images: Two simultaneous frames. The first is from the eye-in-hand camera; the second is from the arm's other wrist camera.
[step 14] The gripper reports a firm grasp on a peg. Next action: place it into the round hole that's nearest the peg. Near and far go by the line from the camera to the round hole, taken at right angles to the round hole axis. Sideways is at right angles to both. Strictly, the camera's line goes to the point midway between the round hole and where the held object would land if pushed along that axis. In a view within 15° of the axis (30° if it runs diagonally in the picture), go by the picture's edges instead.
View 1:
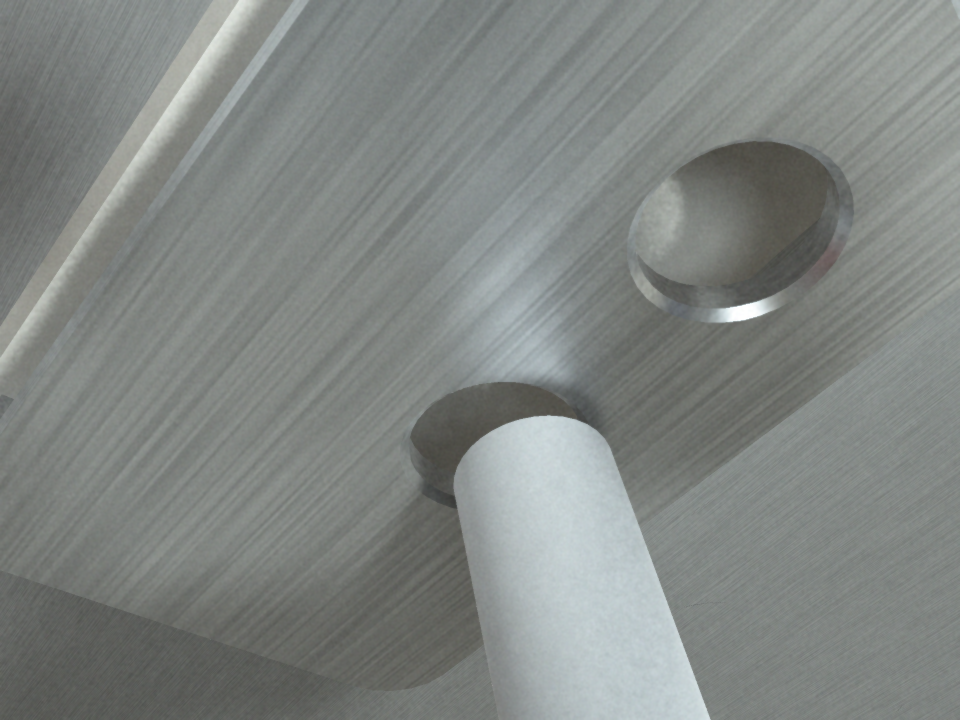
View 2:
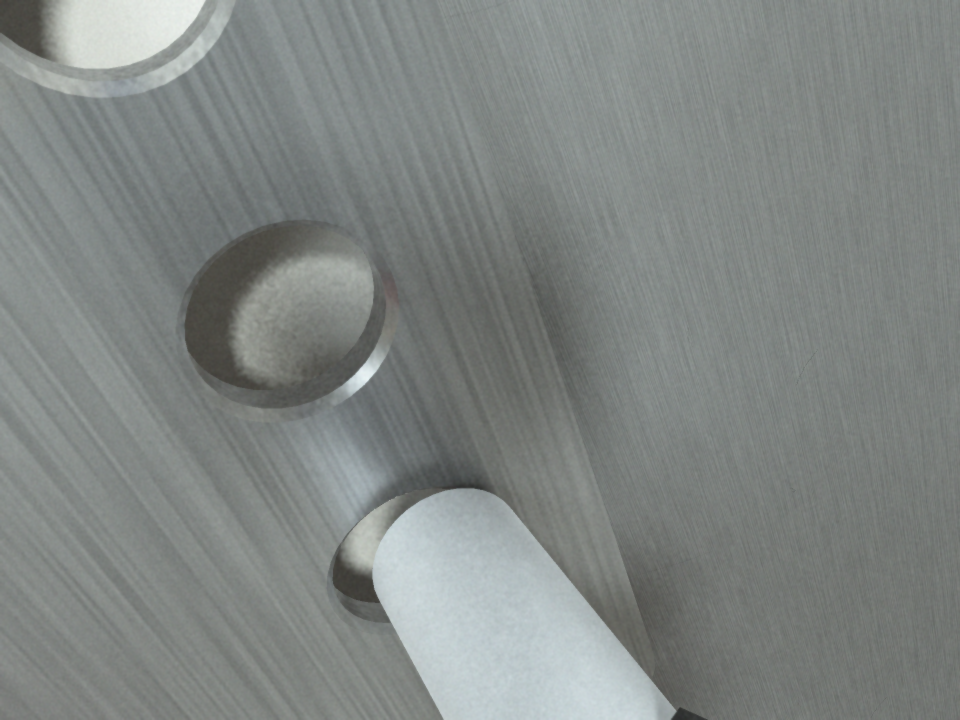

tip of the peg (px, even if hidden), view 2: (444, 551)
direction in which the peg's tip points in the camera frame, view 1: [-0.16, -0.62, 0.77]
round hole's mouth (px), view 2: (416, 563)
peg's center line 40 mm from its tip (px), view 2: (537, 689)
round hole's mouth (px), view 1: (496, 451)
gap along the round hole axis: 4.0 mm
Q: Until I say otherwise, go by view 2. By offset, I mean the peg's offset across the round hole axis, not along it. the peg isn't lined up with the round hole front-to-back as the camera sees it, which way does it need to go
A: back, away from the camera
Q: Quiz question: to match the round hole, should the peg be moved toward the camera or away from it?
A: Away from it
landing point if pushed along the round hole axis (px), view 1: (529, 452)
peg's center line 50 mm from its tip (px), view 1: (597, 703)
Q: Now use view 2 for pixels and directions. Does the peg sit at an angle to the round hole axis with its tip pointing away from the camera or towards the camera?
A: away
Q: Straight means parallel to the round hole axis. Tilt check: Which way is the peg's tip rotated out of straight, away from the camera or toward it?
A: The tip is rotated 5.9° away from the camera.
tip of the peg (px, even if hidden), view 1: (531, 468)
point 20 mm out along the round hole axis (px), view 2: (457, 633)
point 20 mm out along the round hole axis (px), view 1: (506, 536)
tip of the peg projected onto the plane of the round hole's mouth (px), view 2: (436, 538)
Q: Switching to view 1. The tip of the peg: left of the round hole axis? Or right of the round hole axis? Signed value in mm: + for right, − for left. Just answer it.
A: 6.1
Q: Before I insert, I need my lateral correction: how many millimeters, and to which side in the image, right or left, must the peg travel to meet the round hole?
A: 6.1 mm, left
